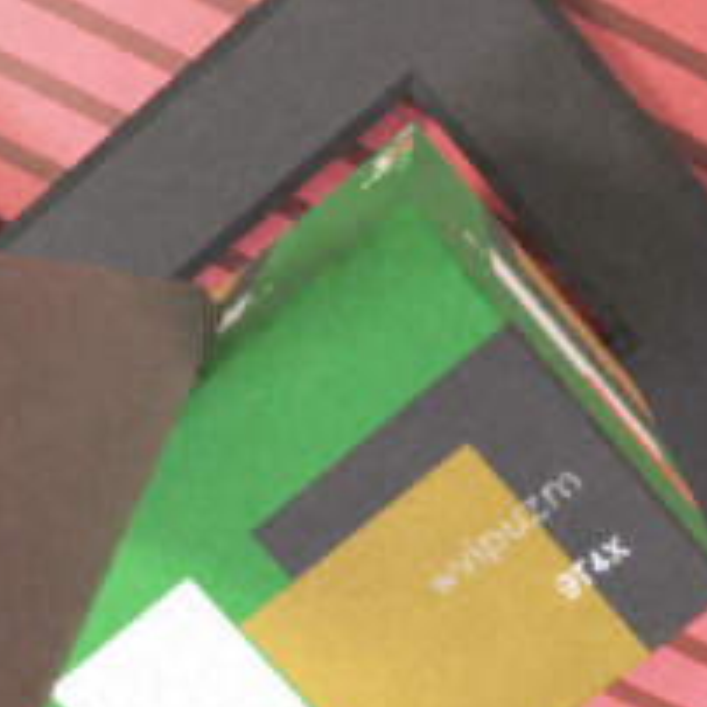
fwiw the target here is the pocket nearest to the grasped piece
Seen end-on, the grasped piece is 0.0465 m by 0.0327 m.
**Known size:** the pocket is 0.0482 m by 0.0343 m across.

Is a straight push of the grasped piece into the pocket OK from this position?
Not yet. Move the grasped piece 0.6 mm left. Then push it straight in.

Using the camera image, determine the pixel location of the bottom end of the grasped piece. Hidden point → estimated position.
(339,406)

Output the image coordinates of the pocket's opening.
(343,363)

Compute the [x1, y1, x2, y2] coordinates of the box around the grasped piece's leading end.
[56, 128, 626, 665]

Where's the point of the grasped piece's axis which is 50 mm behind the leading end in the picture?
(305,583)

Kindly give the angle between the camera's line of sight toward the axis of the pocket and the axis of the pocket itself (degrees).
13 deg

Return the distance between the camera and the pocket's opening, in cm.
18.7 cm

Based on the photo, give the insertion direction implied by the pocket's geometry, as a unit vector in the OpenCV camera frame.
[0.02, -0.23, 0.97]

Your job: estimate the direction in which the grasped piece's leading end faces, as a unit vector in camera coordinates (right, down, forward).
[0.02, -0.23, 0.97]

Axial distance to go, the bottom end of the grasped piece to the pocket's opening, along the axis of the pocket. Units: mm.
Hard to tell from nearly end-on: about 7 to 26 mm. A side view would settle it.

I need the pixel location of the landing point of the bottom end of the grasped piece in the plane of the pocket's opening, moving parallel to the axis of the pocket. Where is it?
(348,363)
